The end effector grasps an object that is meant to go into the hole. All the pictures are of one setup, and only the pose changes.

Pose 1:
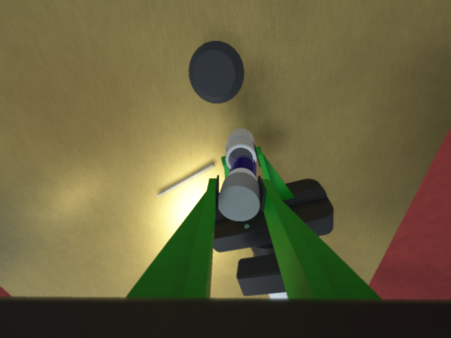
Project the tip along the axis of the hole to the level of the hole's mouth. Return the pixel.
[243, 157]
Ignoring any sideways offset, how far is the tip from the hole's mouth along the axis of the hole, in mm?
16.4 mm

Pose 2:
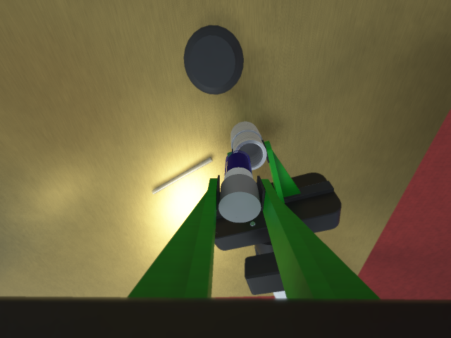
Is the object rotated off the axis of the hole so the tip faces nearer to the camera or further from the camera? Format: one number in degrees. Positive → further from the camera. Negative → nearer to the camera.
-5
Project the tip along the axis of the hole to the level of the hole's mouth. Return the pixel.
[237, 155]
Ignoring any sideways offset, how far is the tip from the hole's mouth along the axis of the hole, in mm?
8.4 mm

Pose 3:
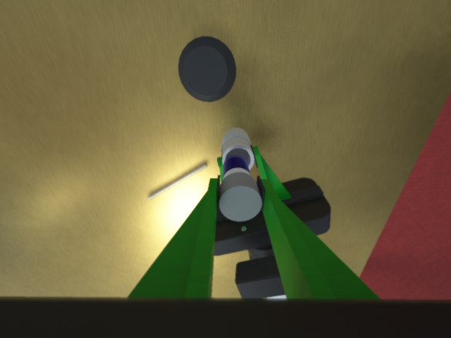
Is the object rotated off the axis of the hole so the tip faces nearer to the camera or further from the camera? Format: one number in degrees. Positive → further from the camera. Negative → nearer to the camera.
0
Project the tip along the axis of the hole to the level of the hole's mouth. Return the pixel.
[234, 160]
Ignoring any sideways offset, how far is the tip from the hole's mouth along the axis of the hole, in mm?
9.8 mm

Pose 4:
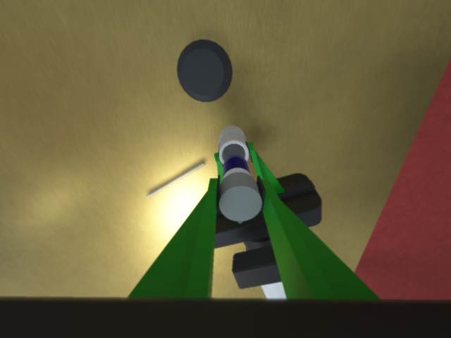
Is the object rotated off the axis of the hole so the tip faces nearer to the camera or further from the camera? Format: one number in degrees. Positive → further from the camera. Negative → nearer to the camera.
0
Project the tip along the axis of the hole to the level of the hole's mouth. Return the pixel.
[233, 155]
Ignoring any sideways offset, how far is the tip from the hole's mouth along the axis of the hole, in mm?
21.0 mm

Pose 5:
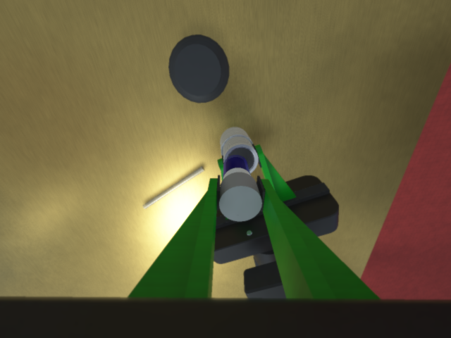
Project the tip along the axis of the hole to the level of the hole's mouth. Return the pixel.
[235, 165]
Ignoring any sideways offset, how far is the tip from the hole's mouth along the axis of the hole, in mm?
0.5 mm

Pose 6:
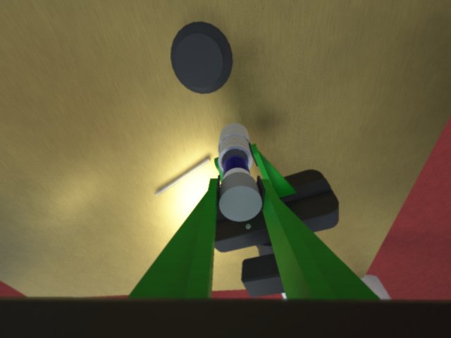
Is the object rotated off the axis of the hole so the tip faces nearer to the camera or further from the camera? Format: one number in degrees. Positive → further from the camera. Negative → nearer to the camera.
5
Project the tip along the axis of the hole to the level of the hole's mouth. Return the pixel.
[235, 164]
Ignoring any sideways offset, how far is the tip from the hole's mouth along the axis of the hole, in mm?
2.3 mm

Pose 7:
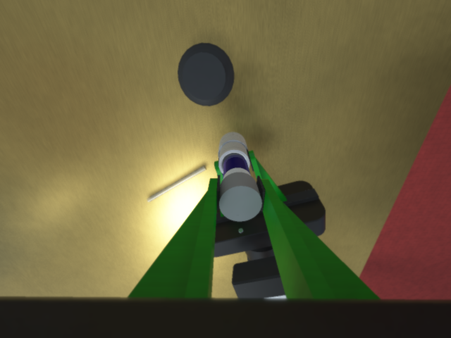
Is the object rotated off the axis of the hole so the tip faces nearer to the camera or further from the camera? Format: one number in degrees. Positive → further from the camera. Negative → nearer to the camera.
0
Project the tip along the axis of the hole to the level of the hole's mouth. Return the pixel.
[234, 158]
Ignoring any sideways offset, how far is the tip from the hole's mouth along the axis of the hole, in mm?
12.7 mm

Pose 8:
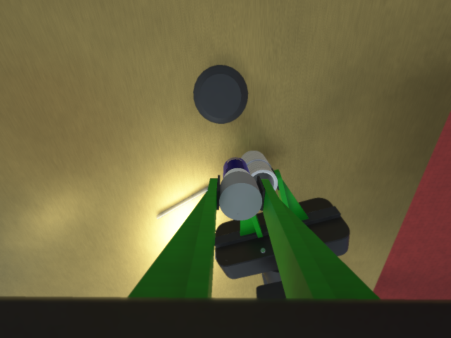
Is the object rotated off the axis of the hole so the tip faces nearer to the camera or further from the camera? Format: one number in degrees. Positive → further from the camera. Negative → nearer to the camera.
0
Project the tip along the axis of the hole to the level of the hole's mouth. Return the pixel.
[234, 164]
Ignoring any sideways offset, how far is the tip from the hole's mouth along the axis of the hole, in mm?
7.3 mm
